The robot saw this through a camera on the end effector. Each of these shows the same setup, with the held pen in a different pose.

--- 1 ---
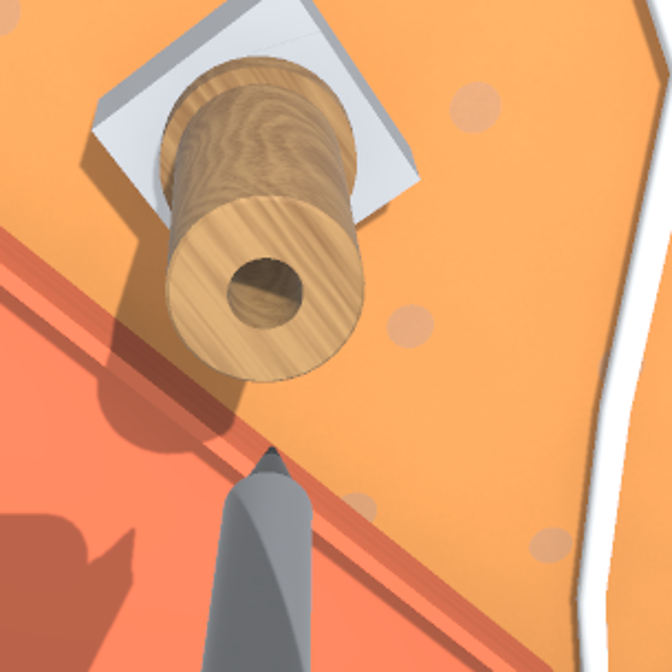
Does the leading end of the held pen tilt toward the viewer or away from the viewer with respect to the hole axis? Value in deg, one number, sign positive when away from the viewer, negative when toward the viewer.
7

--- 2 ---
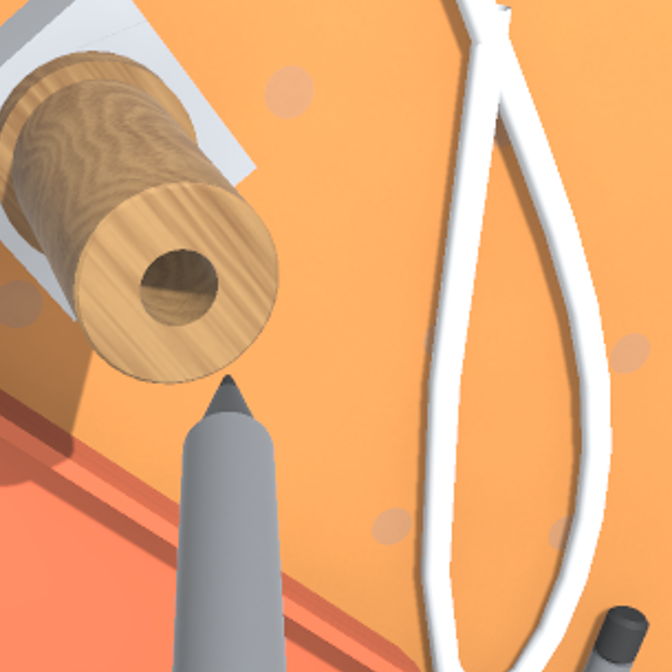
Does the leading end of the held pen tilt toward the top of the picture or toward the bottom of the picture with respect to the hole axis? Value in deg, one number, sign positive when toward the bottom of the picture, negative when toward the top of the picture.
-1
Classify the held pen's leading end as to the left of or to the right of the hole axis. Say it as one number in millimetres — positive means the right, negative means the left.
-0.1

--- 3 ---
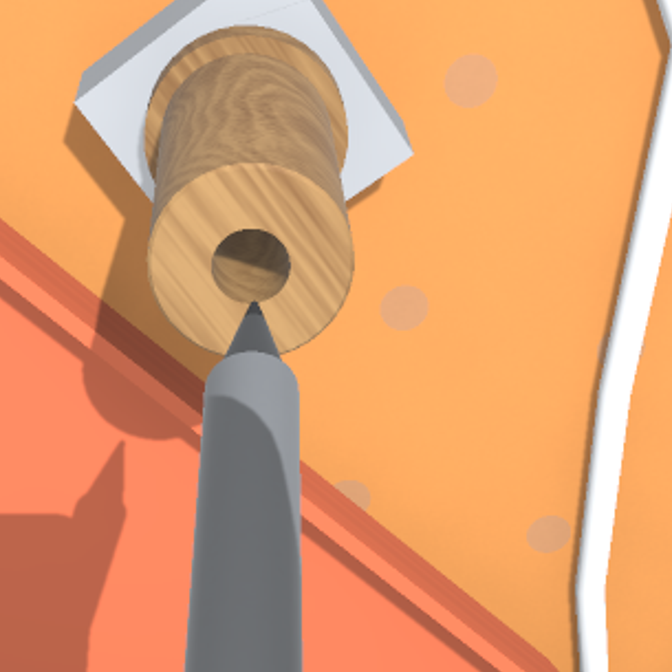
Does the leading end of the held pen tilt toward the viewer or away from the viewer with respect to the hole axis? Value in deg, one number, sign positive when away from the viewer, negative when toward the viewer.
-6

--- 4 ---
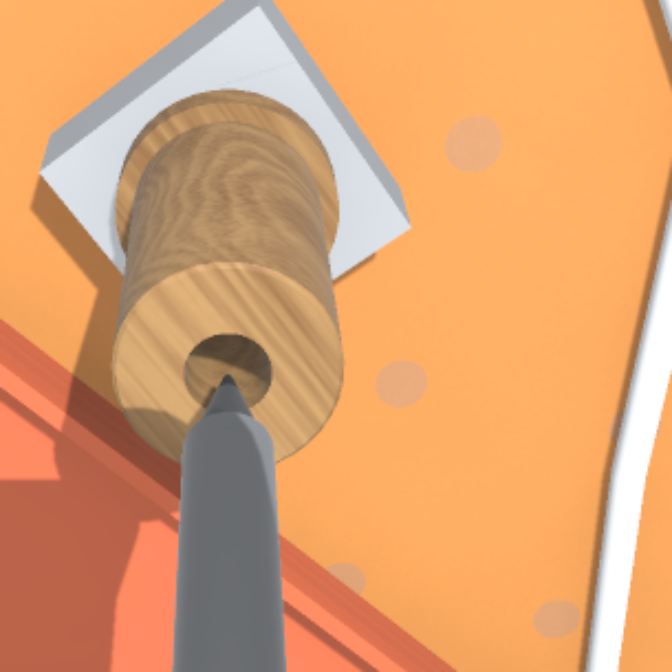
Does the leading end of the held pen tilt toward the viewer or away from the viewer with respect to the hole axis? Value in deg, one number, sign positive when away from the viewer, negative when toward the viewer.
0
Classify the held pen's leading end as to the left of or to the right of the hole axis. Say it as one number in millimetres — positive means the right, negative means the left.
0.0

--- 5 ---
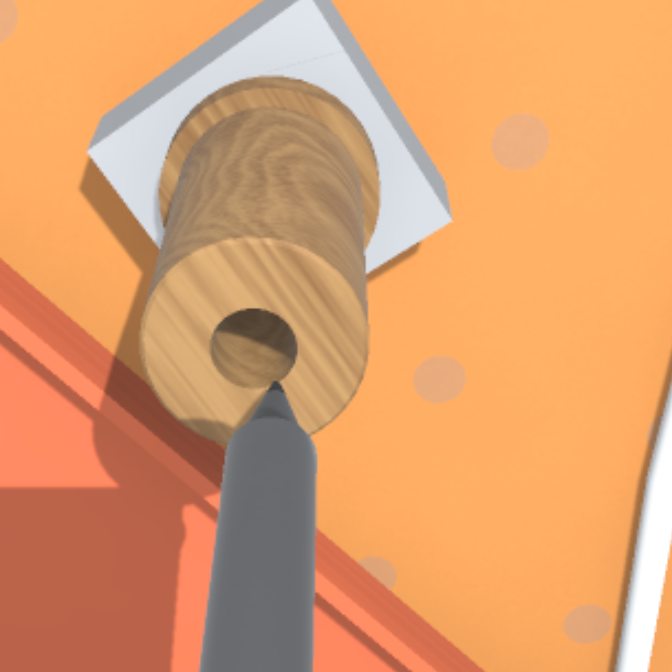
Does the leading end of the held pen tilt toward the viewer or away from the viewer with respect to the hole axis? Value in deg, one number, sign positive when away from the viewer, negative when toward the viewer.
0
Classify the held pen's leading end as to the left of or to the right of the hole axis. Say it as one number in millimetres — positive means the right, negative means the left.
2.3
